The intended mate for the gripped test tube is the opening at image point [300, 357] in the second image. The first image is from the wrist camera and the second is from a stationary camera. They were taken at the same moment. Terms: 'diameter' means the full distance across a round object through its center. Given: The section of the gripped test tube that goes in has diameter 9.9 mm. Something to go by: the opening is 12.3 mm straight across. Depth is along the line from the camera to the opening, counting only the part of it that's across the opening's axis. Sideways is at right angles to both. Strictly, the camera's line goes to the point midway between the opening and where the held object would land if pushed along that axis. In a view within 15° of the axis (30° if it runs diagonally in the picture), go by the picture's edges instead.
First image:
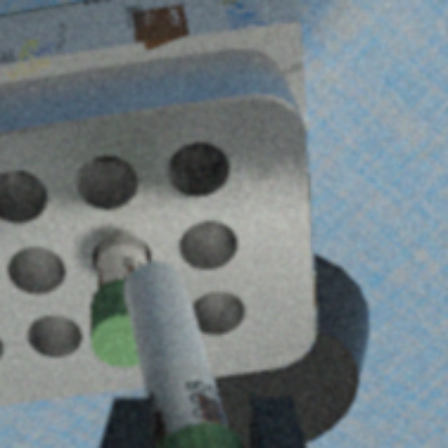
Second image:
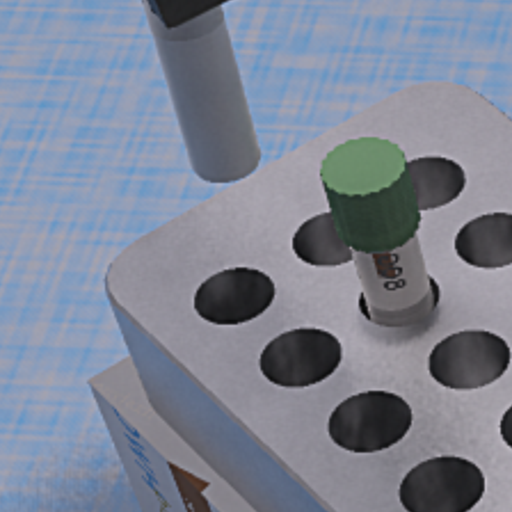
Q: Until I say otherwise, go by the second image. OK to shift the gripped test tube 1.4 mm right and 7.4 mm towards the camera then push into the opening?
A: Not yet. Tilt the gripped test tube's rear end 2.0 degrees left and 7.2 degrees towards the camera, pivoting on its tip. Then make that move, and guide it straight in.
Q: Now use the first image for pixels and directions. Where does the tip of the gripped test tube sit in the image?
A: (153,282)
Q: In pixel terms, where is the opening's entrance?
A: (106,183)
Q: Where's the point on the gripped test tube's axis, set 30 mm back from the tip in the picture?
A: (188,420)
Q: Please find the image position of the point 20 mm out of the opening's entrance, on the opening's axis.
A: (106,240)
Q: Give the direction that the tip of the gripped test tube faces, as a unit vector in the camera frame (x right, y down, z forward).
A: [-0.20, -0.63, 0.75]
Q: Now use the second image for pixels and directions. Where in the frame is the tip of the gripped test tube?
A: (227,164)
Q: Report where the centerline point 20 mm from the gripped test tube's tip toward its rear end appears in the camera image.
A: (192,40)
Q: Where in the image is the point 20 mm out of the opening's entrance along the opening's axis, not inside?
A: (269,259)
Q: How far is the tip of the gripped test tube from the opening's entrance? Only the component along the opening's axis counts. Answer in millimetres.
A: 32.2 mm
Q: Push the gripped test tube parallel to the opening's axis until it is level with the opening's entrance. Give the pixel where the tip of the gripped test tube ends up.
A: (280,327)
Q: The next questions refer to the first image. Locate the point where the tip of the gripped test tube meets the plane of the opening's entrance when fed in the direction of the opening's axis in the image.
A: (145,184)
